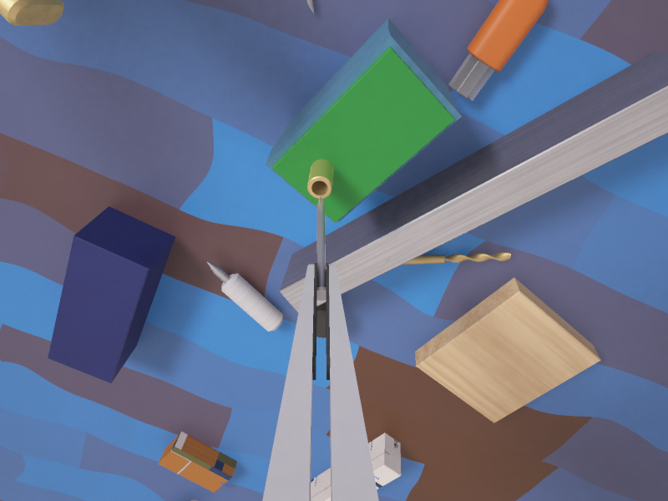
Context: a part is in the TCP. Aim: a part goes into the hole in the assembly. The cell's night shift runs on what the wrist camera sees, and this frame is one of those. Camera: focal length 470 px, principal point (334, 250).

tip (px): (320, 196)
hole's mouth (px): (319, 188)
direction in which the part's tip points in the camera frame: [-0.02, -0.79, 0.61]
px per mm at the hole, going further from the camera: 2.6
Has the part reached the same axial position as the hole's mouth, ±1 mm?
yes
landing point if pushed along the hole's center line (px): (320, 196)
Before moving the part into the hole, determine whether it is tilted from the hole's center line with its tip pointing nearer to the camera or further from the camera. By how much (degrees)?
nearer, 17°
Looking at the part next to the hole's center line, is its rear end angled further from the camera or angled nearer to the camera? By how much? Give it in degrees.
further, 17°
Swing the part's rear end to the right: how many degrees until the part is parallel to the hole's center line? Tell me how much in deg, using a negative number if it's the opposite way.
-6
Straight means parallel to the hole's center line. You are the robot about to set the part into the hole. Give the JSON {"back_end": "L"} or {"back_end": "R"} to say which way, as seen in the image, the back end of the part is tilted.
{"back_end": "R"}
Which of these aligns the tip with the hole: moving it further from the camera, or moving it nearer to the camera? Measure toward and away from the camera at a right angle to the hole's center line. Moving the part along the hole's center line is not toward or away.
nearer
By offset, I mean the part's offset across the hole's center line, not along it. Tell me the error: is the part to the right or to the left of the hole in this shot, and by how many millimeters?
To the right, 0.8 millimeters
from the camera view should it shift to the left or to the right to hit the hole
to the left
